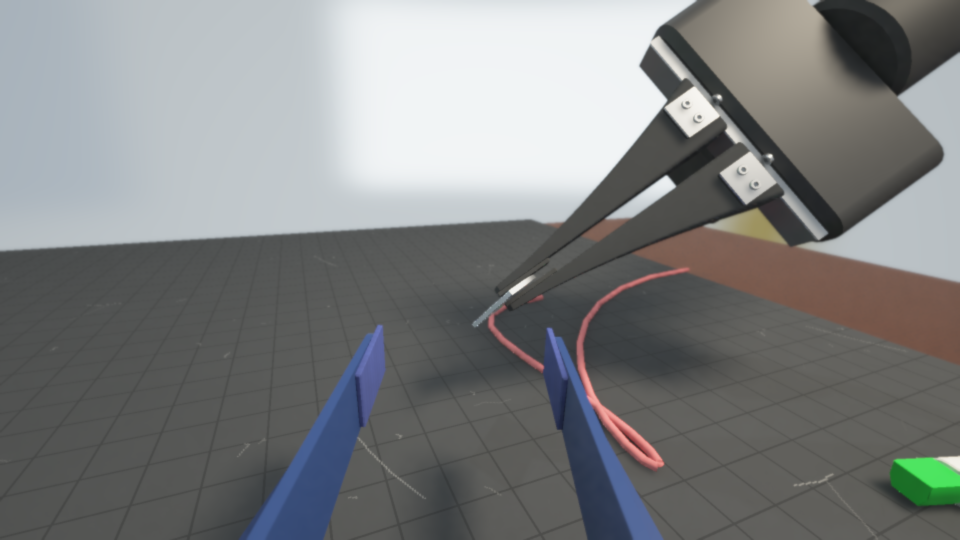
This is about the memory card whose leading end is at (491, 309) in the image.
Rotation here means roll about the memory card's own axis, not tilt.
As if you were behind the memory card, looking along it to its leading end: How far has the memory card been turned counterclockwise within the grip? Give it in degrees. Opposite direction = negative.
-5

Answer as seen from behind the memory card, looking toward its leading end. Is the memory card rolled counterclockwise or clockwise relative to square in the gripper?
clockwise
